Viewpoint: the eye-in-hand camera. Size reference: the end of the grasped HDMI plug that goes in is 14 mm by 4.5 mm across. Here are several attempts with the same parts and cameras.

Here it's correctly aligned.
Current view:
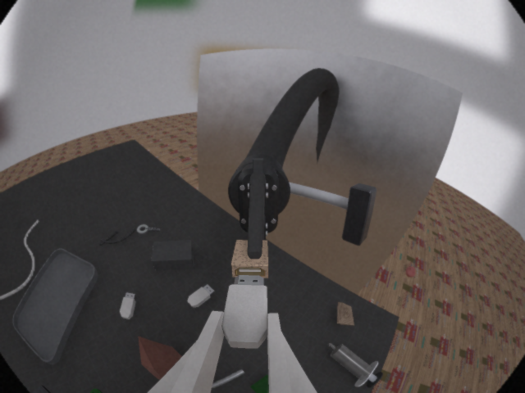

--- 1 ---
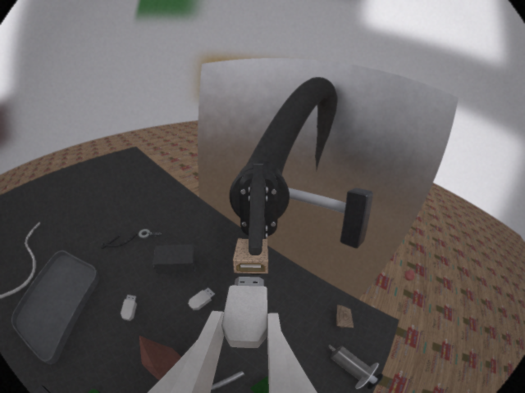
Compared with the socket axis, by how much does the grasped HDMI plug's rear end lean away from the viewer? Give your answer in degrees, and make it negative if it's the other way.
0

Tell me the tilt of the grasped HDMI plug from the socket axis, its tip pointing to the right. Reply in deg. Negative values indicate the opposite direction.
0
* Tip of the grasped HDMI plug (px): (249, 279)
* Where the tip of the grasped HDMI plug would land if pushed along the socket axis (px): (250, 267)
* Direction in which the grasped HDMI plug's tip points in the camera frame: [0.00, -0.25, 0.97]
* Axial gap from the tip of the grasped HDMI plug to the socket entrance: 10.5 mm

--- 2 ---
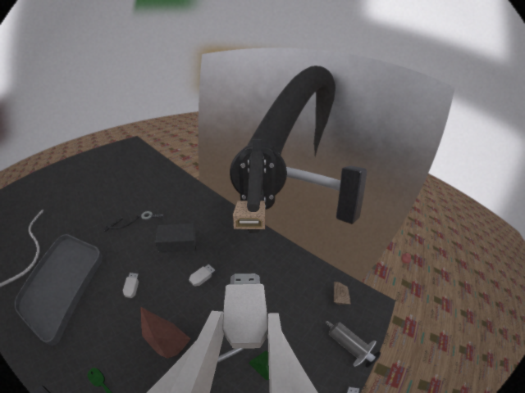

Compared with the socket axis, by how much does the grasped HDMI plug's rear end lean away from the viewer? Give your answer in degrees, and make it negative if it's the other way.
2

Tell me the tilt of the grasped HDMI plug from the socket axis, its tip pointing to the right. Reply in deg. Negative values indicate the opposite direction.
-5
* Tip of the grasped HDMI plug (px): (245, 276)
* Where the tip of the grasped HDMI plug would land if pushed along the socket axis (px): (248, 243)
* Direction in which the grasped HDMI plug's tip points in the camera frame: [-0.07, -0.34, 0.94]
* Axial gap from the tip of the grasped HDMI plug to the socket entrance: 30.0 mm

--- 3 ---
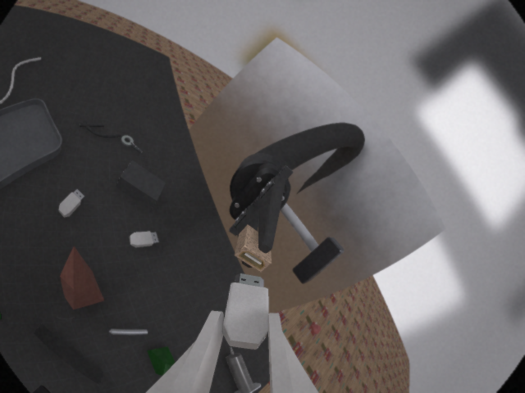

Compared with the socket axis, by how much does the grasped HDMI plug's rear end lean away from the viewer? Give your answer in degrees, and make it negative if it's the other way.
0

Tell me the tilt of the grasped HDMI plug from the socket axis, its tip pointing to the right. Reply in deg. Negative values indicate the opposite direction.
0
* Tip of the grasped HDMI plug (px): (249, 278)
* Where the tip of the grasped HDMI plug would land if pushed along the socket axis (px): (251, 261)
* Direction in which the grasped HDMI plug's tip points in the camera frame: [0.01, -0.31, 0.95]
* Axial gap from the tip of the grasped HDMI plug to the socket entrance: 13.2 mm
